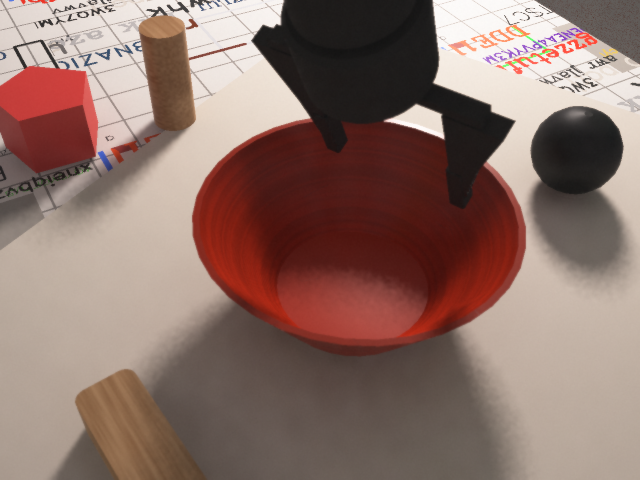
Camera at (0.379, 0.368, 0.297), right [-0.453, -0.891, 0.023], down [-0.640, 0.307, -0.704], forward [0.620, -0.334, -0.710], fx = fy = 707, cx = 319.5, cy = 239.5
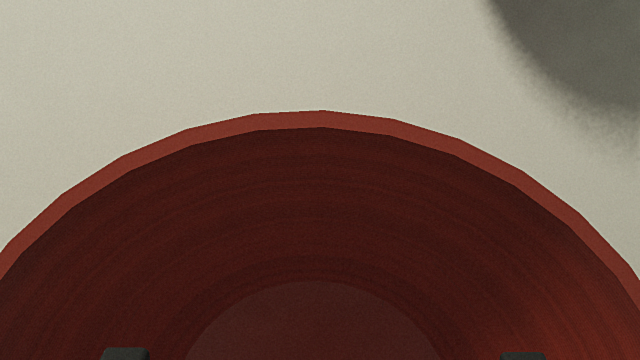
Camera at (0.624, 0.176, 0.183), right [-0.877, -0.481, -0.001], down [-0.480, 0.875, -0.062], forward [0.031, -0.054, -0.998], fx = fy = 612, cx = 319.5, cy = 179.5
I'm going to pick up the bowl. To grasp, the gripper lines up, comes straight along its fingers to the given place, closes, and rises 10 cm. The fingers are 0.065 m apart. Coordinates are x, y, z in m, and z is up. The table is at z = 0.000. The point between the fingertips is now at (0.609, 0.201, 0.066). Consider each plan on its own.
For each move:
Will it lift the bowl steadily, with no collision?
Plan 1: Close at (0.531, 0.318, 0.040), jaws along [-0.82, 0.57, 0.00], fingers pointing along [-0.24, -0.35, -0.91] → No
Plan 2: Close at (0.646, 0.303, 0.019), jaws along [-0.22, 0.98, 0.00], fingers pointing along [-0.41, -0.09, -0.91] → No
